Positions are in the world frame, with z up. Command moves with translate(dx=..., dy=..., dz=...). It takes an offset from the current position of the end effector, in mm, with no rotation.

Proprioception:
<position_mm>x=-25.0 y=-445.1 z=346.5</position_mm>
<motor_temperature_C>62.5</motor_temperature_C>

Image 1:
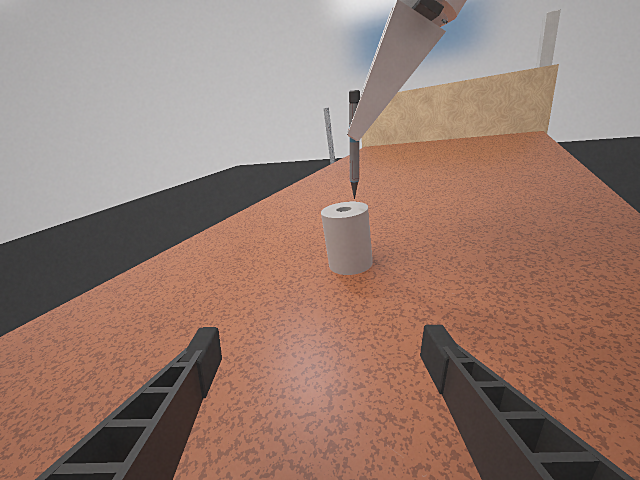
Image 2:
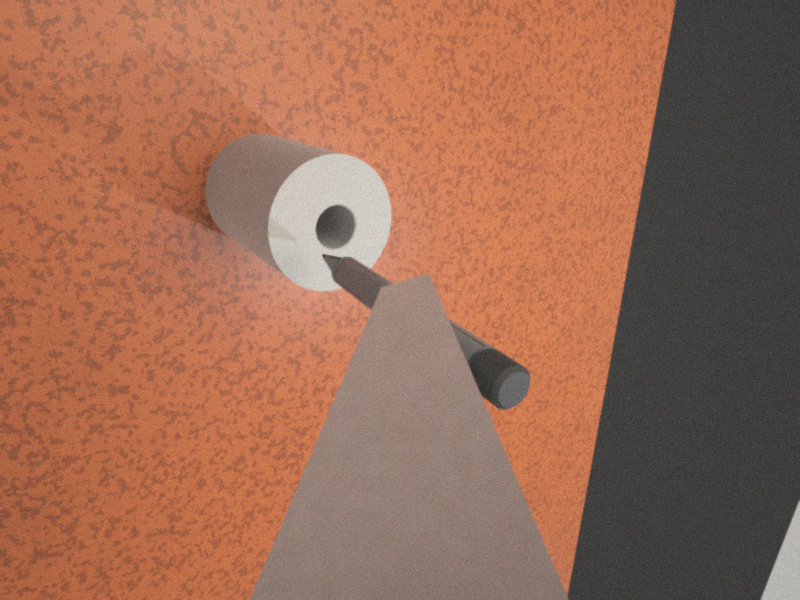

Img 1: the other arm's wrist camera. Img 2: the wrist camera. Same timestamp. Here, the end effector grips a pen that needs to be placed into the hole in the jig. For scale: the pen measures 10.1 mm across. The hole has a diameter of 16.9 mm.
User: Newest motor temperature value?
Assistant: 62.5 C

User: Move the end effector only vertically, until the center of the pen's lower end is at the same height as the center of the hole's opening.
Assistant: translate(dx=0.0, dy=0.0, dz=-9.8)

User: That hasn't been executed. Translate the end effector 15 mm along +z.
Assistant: translate(dx=0.0, dy=0.0, dz=15.0)
